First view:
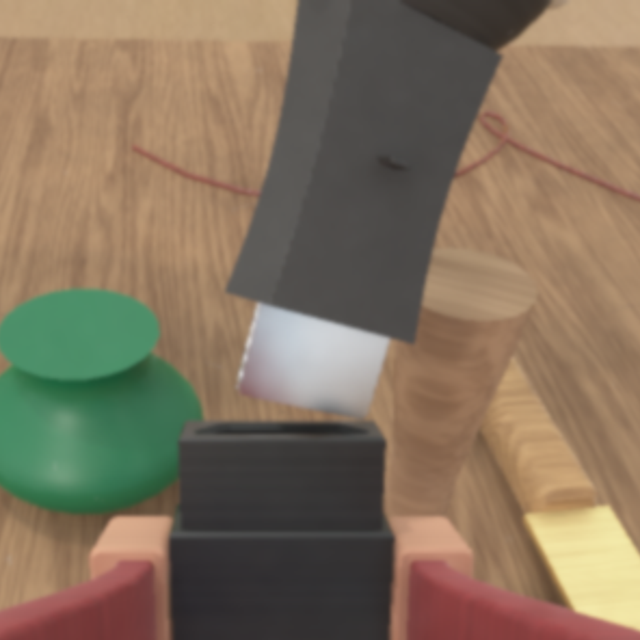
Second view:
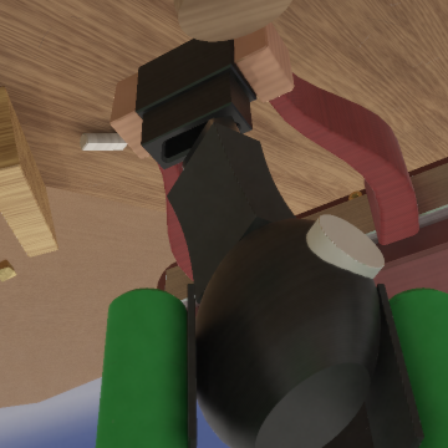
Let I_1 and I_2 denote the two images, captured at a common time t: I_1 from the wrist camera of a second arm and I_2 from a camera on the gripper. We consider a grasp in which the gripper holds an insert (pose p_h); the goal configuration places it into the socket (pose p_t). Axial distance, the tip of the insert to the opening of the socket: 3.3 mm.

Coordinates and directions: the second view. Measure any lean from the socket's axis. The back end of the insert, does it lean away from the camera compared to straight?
No
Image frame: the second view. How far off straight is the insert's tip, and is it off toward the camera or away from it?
11°, away from the camera
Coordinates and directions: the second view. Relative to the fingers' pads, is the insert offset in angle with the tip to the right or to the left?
left
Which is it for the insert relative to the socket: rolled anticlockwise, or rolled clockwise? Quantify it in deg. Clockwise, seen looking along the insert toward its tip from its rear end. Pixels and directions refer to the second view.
anticlockwise, 27 degrees
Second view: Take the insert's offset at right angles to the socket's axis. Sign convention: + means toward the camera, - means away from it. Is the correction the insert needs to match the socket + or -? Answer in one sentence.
The correction is -.
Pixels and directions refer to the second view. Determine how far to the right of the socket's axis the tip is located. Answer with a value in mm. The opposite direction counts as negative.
1.7
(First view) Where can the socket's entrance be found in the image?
(281, 428)
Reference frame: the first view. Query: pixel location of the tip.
(295, 403)
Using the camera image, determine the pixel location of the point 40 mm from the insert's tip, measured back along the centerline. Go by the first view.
(384, 86)
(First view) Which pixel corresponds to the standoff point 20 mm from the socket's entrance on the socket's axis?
(282, 273)
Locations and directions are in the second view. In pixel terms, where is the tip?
(203, 144)
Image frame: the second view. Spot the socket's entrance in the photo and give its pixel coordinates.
(196, 138)
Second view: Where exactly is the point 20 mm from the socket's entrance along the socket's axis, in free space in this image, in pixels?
(197, 197)
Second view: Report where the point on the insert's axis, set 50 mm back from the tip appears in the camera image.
(257, 281)
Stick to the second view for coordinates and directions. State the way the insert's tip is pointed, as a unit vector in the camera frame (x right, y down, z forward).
[-0.18, -0.50, 0.84]
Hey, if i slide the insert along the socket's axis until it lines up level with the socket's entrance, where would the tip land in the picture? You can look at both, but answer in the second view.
(202, 135)
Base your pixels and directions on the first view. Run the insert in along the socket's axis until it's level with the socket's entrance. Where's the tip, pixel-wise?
(295, 428)
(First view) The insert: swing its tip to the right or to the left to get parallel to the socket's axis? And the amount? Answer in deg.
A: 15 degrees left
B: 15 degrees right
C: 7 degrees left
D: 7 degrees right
B
